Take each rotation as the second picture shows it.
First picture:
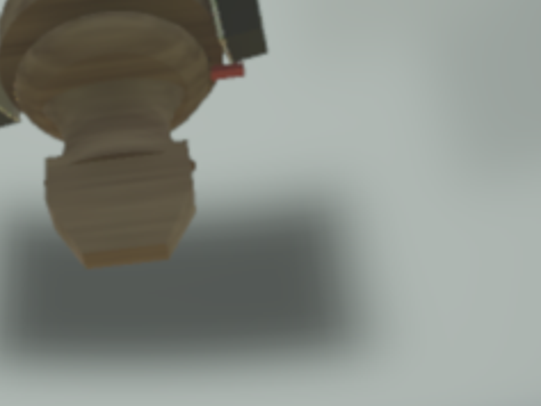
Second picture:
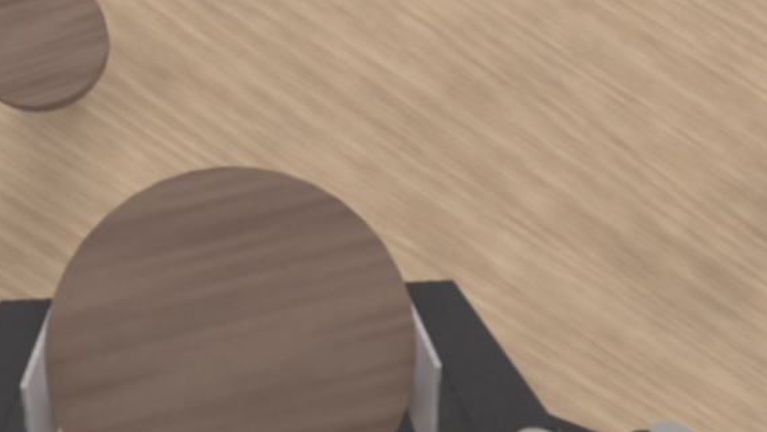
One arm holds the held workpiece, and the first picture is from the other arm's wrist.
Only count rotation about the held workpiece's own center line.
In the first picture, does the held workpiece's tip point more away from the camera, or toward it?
toward
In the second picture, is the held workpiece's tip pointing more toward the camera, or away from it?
away
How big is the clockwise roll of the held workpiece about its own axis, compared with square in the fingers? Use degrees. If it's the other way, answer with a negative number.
-11
